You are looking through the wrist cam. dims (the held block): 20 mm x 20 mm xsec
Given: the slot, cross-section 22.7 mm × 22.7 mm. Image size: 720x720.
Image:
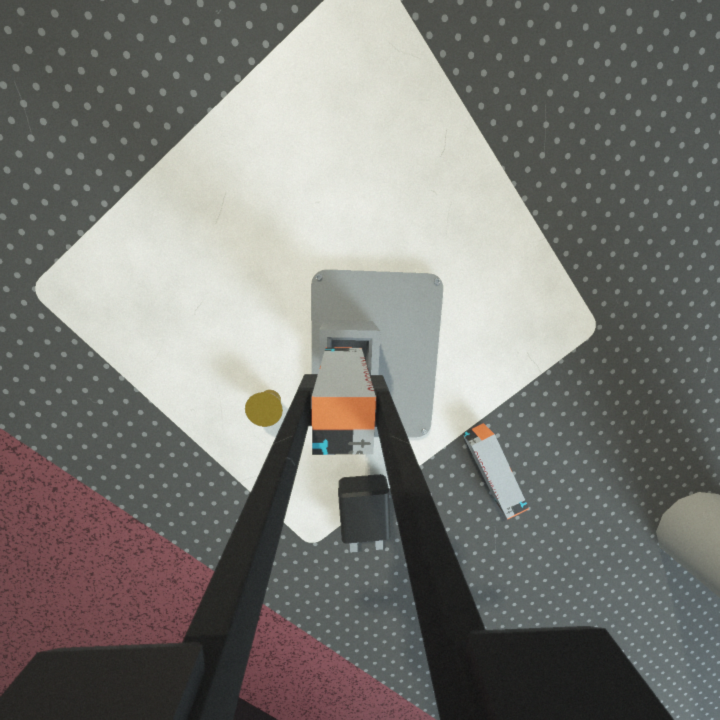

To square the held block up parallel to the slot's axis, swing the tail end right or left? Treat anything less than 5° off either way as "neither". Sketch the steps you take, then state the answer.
Leading end at (343, 364)
50 mm back along its center line: (343, 395)
If it were straight, that would be at (342, 395)
The difference has a component of 0.5 px right
At about 2.45 px/mm, that's 0.5 / 2.45 = 0.2 mm
Its tail end leans asin(0.2 / 50) = 0° that way
Final answer: neither
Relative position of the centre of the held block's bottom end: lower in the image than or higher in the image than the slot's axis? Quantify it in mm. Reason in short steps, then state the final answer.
Leading end at (343, 364), slot at (349, 359)
Gap along the axis ≈ 7.0 mm
Pushed straight in, it lands at (343, 361)
Its miss has a component of 2.1 px toward the bottom of the picture
Scale that way ≈ 1.65 px/mm
Offset = 2.1 / 1.65 = 1.3 mm
Final answer: Lower, 1.3 mm
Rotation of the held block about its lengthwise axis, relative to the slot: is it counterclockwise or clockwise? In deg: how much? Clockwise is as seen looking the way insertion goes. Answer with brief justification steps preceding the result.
Across its leading end, its midline runs from (325, 364) to (361, 365)
Matched to the slot, that would run from (325, 364) to (361, 365)
So it's rolled about 0°
Final answer: 0°
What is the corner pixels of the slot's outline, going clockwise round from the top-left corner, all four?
(330, 340), (369, 341), (368, 378), (329, 377)
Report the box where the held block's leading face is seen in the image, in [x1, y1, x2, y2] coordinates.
[325, 347, 361, 381]
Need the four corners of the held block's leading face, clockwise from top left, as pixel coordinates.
(325, 347), (361, 347), (360, 381), (325, 381)
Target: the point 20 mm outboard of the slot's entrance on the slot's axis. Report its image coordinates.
(350, 368)
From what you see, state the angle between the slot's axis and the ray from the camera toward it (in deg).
14°
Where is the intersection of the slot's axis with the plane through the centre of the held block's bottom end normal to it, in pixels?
(349, 362)
